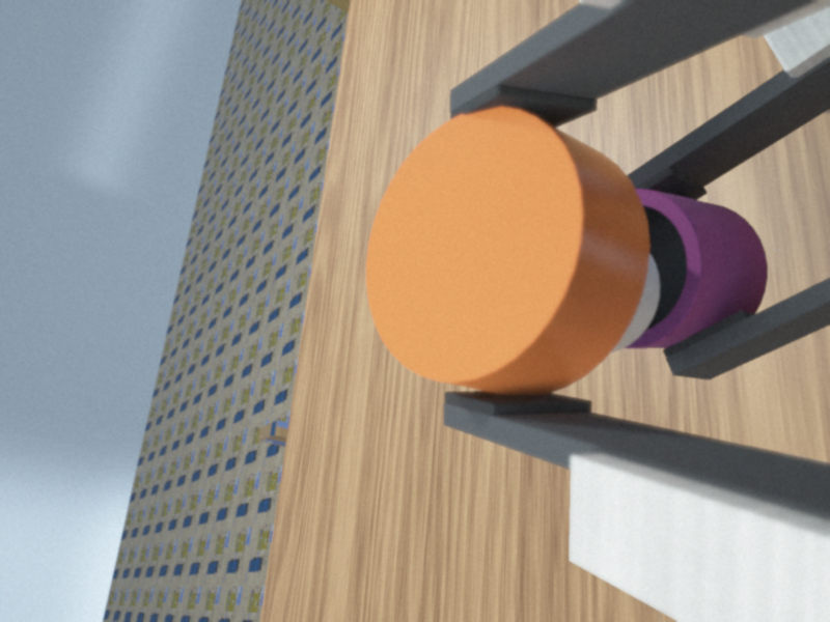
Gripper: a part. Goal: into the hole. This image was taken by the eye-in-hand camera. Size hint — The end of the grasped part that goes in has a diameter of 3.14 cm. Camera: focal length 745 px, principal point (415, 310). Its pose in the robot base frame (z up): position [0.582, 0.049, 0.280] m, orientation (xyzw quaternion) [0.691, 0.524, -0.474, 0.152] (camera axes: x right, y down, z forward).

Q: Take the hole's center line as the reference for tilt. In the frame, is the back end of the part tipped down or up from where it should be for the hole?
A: up
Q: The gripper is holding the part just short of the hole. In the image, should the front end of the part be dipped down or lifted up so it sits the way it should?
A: up
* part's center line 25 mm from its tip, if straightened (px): (537, 290)
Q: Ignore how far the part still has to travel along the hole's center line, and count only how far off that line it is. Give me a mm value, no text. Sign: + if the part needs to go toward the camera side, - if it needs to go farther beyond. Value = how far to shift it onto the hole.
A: 2.6
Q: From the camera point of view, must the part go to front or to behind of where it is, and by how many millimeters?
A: To front, 2.6 mm
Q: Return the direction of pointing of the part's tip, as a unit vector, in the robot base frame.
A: [-0.19, -0.16, -0.97]
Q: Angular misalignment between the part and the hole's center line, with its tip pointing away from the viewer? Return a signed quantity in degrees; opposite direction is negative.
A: 5
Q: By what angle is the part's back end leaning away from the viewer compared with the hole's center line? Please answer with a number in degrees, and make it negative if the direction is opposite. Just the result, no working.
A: -5
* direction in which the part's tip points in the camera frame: [0.70, 0.17, 0.70]
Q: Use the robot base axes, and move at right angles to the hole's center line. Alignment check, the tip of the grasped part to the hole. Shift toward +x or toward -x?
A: -x
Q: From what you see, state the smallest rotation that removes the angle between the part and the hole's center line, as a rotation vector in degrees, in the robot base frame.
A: [9, 6, -3]
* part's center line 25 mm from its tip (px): (547, 274)
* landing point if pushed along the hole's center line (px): (617, 295)
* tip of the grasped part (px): (604, 294)
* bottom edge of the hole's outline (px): (622, 333)
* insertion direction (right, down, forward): [0.78, 0.02, 0.63]
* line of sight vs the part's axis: 33 degrees
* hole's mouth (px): (628, 269)
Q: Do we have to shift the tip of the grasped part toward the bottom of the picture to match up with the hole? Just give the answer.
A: no
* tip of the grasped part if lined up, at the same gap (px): (615, 267)
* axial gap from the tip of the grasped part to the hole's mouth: 0.54 cm
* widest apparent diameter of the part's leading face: 118 px
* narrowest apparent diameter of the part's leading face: 101 px
